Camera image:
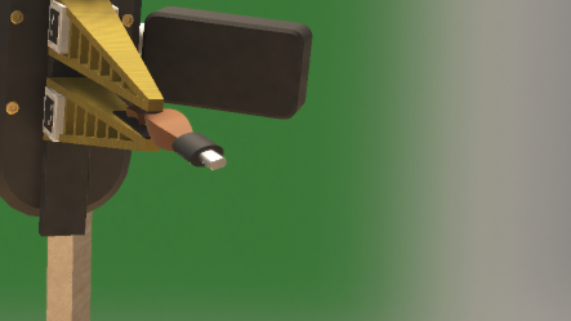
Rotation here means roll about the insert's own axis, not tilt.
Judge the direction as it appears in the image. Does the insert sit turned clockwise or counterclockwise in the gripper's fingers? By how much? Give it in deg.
counterclockwise, 17 degrees
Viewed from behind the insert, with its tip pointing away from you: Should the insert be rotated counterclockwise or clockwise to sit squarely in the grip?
counterclockwise
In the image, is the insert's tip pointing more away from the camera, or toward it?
toward
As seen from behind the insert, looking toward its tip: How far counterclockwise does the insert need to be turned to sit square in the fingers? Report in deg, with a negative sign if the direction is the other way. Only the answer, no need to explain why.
17
